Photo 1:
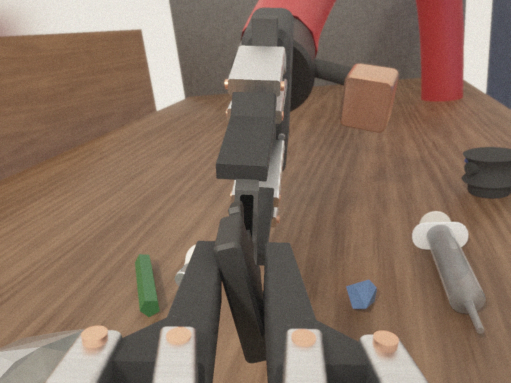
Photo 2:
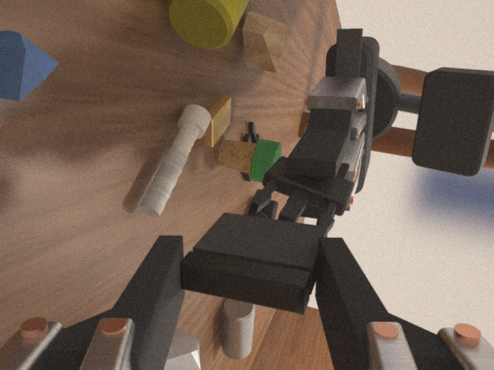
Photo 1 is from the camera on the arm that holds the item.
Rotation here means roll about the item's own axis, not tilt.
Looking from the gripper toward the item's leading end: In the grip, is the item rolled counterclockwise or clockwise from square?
counterclockwise

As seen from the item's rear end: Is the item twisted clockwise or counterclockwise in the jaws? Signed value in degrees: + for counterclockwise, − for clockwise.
+16

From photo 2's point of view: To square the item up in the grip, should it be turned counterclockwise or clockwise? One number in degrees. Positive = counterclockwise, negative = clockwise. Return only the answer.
+16

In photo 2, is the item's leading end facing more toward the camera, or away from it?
toward
